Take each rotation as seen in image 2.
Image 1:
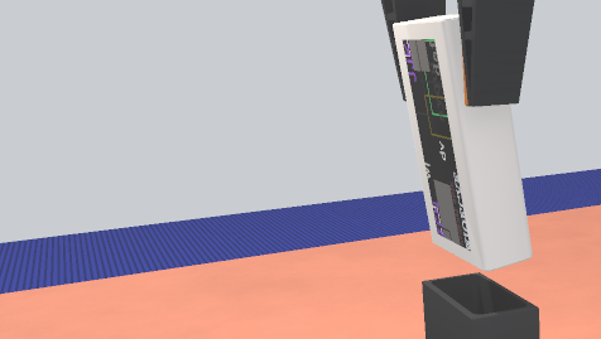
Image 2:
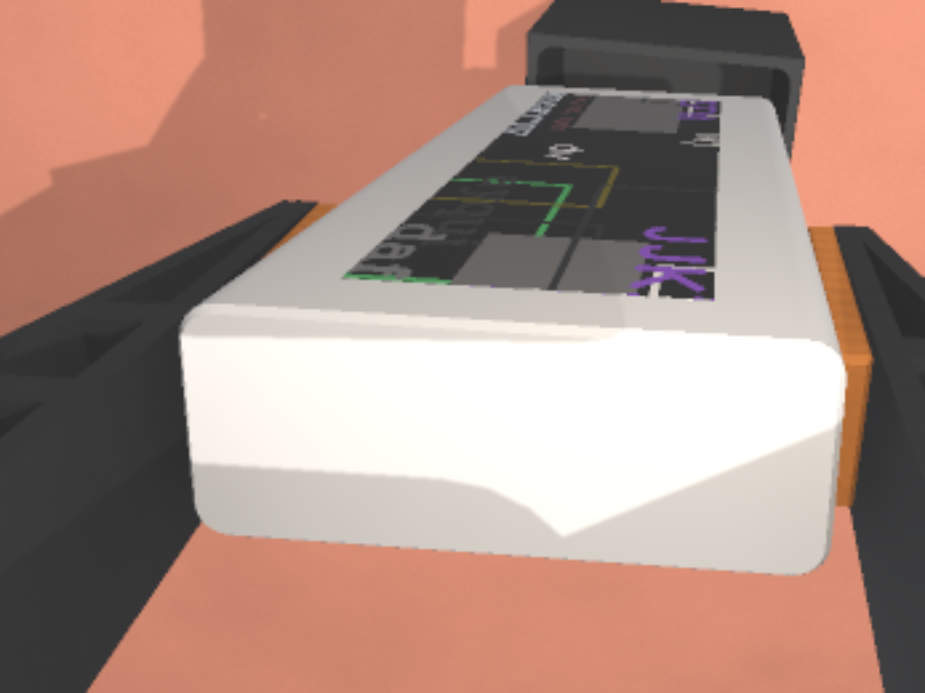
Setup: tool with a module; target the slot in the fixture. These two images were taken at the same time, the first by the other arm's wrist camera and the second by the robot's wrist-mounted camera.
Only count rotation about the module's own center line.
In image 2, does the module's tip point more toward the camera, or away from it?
Away
